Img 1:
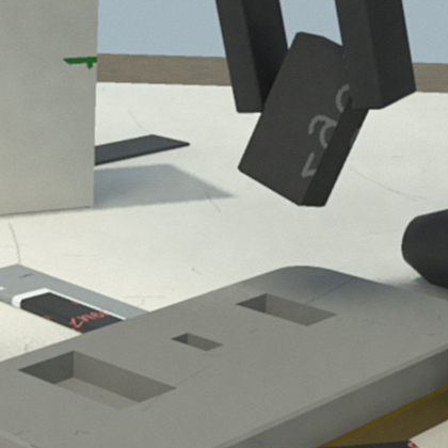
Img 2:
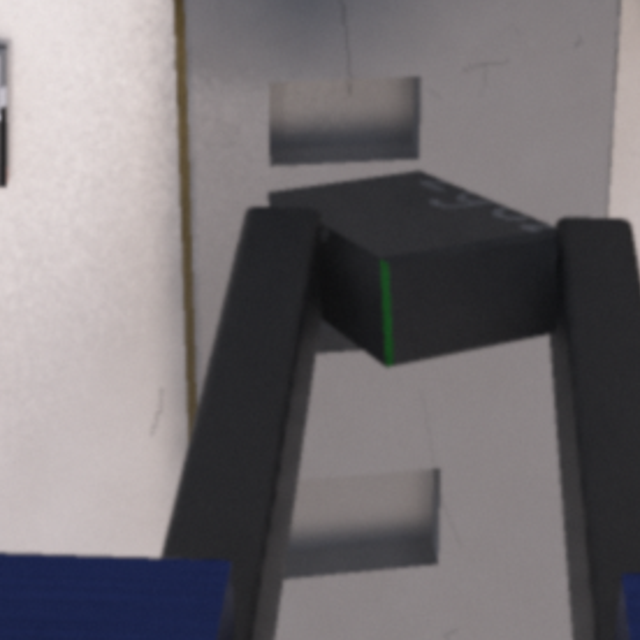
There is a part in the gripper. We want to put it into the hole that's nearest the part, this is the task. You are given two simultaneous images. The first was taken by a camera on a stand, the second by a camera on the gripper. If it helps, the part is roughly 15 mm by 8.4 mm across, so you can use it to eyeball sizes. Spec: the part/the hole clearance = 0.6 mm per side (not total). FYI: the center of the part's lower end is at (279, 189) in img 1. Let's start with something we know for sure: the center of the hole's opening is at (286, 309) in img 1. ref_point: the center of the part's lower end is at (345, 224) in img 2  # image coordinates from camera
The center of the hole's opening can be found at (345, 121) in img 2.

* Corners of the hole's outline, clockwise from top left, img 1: (234, 304), (266, 293), (338, 314), (307, 326)
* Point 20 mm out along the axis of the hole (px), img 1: (292, 204)
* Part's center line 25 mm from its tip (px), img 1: (336, 62)
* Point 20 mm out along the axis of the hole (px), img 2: (367, 200)
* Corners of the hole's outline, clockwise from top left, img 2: (268, 82), (421, 76), (419, 159), (269, 166)
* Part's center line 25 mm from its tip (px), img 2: (462, 289)
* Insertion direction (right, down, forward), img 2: [-0.17, -0.30, 0.94]
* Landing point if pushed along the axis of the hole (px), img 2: (323, 131)
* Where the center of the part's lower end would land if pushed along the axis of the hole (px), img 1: (272, 307)
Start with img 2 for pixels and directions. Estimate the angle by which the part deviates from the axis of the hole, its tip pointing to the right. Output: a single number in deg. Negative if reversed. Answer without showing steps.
-18
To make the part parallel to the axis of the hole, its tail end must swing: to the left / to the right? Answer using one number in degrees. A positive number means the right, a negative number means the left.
-18
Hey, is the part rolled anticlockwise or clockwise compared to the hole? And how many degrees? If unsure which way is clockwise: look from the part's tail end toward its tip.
0°
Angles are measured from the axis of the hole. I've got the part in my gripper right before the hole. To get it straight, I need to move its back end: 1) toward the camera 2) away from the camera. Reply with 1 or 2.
2
